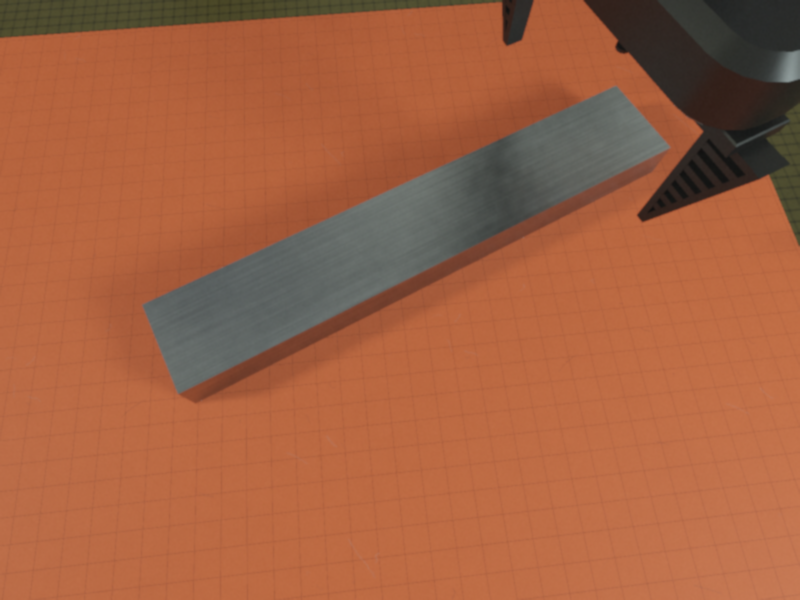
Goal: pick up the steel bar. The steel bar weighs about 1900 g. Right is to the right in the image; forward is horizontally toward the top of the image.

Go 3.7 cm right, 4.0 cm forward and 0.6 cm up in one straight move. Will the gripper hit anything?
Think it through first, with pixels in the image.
Path of the gripper's tip: (575, 121) to (648, 42)
Height above the table: 4.9 cm to 5.5 cm
Nothing is in the way.
Answer: No.
